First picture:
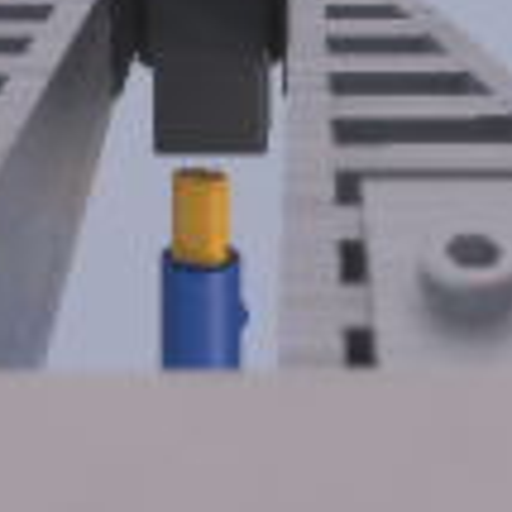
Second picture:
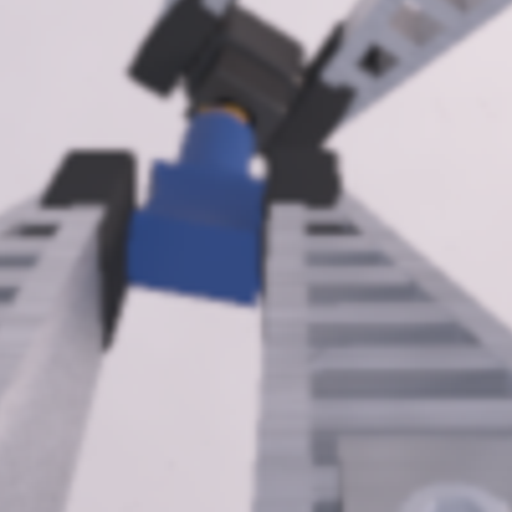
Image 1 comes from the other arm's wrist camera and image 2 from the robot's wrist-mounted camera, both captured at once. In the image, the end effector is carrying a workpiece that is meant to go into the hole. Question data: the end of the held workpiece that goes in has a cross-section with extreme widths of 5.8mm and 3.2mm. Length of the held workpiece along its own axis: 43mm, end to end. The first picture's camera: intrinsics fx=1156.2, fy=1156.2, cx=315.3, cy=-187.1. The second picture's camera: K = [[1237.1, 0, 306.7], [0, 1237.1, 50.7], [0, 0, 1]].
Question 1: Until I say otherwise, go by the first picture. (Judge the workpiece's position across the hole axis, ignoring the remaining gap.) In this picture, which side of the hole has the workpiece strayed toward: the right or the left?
It has strayed toward the left.
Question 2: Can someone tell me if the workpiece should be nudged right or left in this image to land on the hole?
It should be nudged right.
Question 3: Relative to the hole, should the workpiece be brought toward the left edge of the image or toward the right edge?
It should be brought toward the right edge.
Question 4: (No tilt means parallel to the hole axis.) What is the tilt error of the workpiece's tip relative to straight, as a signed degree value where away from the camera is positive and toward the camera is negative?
+6°
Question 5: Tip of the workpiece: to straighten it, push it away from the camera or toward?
Toward
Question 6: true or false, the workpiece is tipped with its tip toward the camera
false
